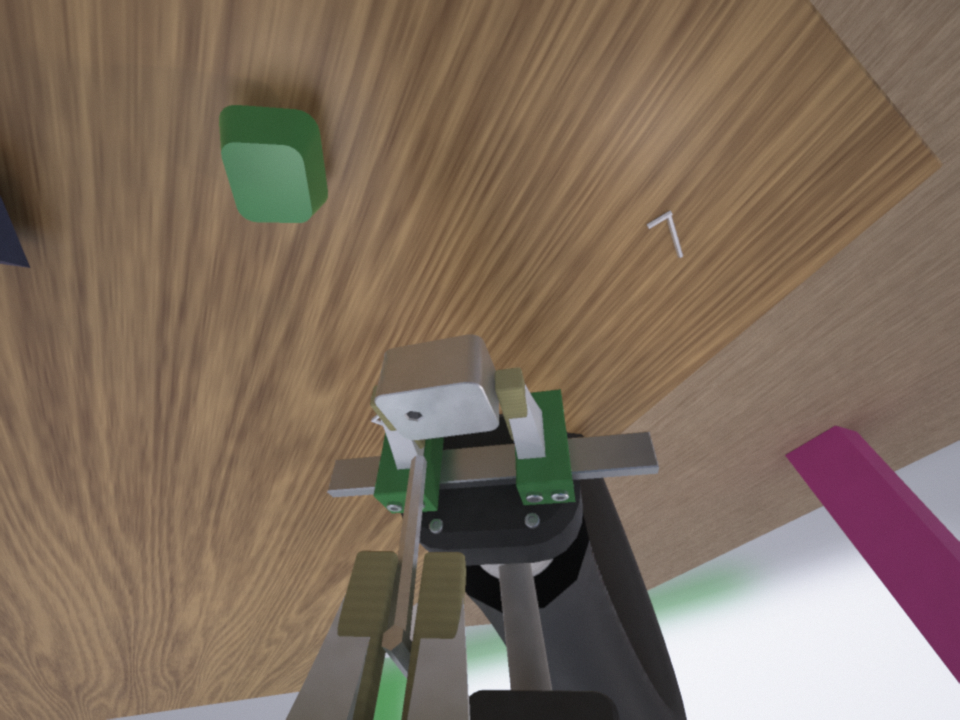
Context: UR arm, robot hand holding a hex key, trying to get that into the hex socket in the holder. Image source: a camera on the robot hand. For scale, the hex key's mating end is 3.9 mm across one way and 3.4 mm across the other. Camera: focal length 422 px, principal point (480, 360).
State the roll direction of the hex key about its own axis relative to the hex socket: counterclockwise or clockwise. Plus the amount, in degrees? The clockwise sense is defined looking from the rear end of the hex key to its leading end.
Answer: Unclear from this view: probably between 22 deg clockwise and 8 deg counterclockwise. I'd look again from closer, or from another side.
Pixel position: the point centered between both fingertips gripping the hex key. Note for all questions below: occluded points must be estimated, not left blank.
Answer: (412, 561)
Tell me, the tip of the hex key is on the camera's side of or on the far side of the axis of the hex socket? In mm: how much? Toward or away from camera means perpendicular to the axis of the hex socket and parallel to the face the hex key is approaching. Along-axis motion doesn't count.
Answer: 1 mm to the far side
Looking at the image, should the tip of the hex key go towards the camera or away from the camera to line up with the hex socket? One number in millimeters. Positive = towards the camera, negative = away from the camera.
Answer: 1
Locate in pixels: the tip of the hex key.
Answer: (419, 460)
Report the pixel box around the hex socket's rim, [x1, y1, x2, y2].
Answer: [406, 411, 422, 420]
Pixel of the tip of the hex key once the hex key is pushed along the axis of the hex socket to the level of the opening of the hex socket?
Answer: (424, 418)
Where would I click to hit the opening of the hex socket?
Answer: (414, 416)
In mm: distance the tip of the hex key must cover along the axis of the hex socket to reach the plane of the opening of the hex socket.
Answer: 12 mm
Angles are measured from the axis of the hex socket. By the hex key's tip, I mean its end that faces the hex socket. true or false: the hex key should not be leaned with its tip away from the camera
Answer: true
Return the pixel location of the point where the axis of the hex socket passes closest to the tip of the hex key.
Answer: (408, 458)
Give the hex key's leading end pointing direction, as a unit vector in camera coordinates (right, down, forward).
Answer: [-0.05, -0.47, 0.88]
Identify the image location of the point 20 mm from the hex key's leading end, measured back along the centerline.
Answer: (411, 525)
